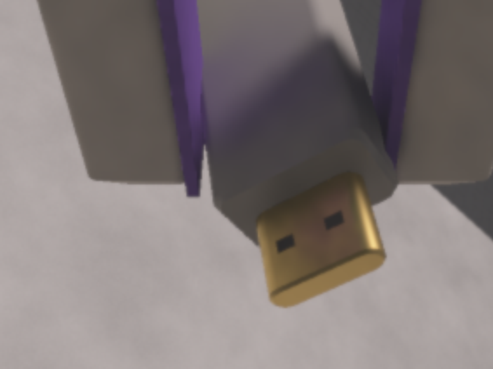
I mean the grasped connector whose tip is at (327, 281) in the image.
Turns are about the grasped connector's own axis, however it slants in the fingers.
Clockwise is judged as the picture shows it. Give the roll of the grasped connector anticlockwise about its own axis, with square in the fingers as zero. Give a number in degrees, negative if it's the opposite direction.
29
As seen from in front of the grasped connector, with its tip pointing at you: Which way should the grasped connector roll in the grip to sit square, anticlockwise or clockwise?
clockwise
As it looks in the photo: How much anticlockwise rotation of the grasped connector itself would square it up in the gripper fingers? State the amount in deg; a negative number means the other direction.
-29
